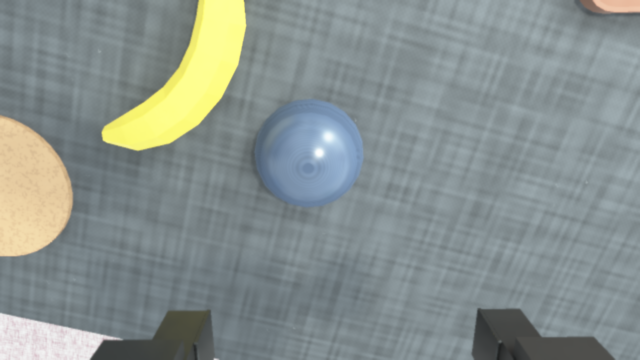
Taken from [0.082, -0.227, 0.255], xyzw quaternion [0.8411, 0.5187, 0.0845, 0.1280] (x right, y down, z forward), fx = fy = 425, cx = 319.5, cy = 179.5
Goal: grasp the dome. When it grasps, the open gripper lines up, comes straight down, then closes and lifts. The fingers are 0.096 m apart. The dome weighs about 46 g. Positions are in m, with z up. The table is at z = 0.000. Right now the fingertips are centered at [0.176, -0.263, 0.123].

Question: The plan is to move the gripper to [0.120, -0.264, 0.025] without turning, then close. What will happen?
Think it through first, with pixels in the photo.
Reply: Open fingertips: [199, 141] and [373, 141]
Their height above the table: 0.025 m
Way in: clear.
The fingers overlap it by 0.008 m from their tips.
They meet a corner or a slope.
That's too steep for friction to hold.
Answer: It slips out of the fingers as they lift.
